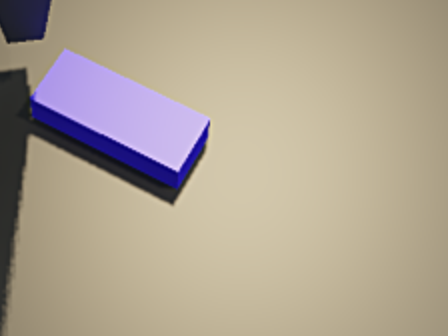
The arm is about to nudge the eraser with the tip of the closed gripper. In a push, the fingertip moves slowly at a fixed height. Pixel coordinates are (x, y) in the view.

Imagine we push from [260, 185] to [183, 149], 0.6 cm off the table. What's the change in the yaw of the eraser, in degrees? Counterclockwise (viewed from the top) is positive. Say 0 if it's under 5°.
0
